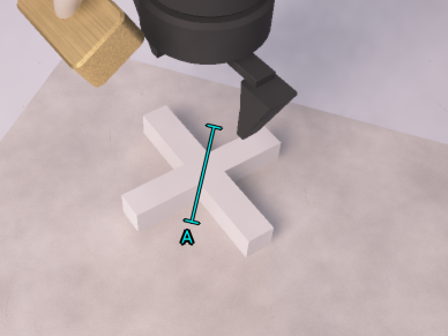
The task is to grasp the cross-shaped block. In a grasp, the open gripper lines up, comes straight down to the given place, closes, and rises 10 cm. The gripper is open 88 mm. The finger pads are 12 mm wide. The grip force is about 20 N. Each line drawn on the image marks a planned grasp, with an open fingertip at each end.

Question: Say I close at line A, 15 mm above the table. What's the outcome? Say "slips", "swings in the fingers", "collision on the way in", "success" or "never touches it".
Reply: success
